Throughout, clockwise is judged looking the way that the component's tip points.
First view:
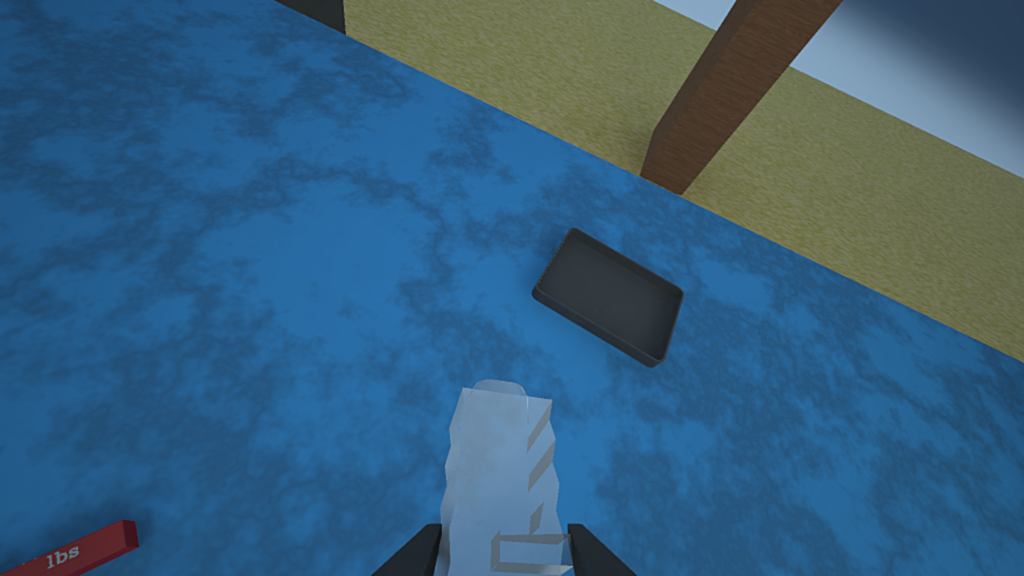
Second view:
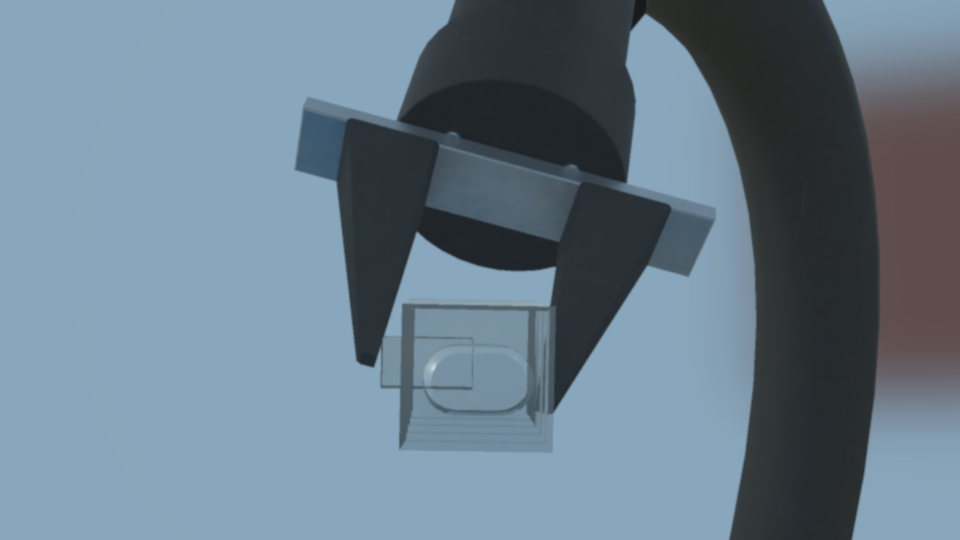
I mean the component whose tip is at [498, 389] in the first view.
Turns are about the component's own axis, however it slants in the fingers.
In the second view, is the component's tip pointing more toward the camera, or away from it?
Toward

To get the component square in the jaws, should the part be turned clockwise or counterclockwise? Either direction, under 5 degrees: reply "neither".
Counterclockwise
